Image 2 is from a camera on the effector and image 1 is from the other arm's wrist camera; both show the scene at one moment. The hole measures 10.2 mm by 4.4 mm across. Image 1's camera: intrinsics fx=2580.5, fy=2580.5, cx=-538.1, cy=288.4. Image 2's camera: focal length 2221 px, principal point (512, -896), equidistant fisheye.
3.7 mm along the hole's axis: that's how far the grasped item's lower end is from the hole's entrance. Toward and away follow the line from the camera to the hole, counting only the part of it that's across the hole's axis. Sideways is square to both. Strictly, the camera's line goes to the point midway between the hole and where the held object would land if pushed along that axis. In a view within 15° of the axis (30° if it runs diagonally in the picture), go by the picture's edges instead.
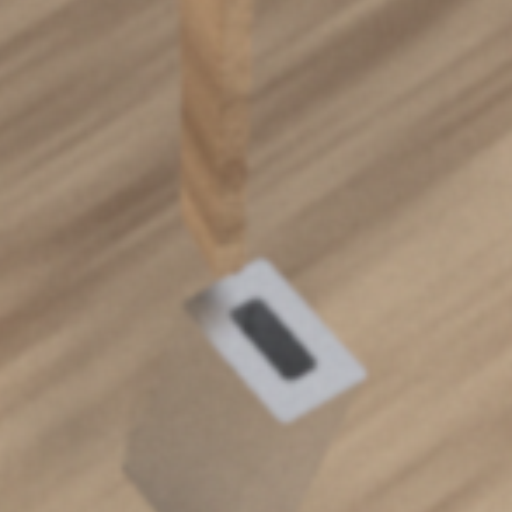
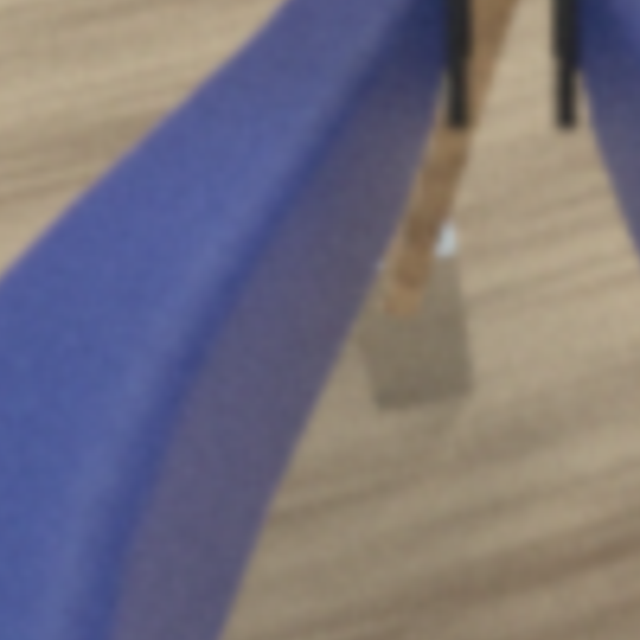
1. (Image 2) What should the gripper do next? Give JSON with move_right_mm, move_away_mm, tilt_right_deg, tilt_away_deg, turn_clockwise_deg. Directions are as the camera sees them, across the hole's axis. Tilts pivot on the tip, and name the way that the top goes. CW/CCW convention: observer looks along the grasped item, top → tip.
{"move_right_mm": -0.3, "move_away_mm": 11.1, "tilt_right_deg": -10, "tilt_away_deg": 4, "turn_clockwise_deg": -13}

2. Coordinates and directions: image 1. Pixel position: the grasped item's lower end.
(212, 242)

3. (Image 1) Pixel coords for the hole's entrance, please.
(273, 339)

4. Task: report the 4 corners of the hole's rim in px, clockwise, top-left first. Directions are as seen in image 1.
(224, 312), (258, 294), (322, 365), (288, 385)

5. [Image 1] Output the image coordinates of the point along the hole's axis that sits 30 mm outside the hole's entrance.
(343, 174)

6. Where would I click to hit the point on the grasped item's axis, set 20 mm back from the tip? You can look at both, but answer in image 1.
(213, 137)

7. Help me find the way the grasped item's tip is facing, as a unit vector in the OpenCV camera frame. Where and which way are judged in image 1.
[0.24, 0.49, 0.84]

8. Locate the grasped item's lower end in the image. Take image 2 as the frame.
(400, 272)

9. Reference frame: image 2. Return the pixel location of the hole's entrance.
(381, 189)

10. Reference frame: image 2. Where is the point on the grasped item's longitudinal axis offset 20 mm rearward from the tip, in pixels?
(427, 183)

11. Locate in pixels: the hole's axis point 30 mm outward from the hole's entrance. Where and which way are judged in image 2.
(351, 30)

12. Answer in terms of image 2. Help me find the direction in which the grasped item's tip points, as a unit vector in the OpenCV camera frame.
[-0.15, 0.79, 0.59]

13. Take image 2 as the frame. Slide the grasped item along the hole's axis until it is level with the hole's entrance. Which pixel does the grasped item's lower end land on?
(404, 288)

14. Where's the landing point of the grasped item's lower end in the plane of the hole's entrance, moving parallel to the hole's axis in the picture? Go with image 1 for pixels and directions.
(205, 261)
